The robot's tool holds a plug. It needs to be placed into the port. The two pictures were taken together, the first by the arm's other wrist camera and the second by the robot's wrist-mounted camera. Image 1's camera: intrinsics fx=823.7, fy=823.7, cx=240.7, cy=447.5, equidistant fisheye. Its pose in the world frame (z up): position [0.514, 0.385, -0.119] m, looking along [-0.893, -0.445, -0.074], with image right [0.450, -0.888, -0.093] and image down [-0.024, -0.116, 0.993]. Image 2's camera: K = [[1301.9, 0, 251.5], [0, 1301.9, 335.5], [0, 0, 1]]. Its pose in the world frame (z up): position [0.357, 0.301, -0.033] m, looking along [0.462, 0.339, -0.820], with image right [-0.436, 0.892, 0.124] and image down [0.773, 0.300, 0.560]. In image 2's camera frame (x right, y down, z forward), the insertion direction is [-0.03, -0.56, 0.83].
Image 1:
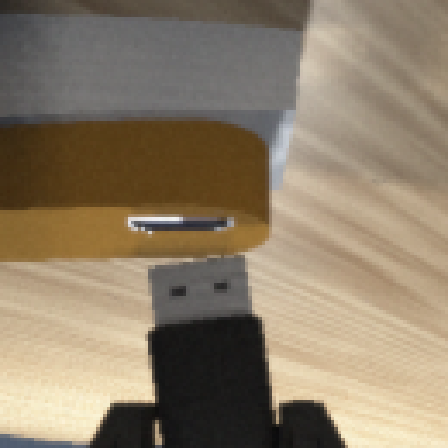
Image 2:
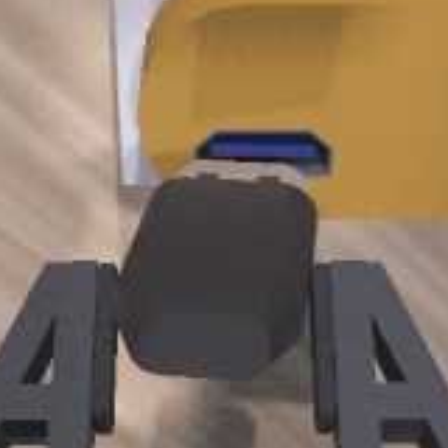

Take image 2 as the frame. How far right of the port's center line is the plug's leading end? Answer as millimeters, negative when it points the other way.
-2
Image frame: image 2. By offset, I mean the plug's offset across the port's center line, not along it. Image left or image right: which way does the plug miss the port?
Image left
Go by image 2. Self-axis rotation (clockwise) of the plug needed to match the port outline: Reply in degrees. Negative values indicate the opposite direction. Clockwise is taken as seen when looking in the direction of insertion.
0.0
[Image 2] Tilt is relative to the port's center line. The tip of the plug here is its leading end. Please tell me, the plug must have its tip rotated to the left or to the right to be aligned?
To the left.
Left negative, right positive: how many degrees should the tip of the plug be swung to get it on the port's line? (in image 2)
-7.1°
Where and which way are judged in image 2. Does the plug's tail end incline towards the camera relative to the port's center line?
Yes
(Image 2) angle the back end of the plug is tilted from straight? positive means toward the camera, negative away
+4.3°
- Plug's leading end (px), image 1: (196, 263)
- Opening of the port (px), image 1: (180, 224)
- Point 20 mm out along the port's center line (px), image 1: (179, 357)
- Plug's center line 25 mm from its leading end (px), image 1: (218, 434)
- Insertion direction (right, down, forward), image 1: [0.00, -1.00, 0.07]
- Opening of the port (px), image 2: (263, 153)
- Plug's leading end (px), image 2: (242, 181)
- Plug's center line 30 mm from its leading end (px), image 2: (204, 323)
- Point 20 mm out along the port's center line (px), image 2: (270, 247)
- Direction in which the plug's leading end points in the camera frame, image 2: [0.10, -0.50, 0.86]
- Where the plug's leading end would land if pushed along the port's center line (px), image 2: (241, 155)
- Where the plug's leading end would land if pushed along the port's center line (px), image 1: (196, 224)
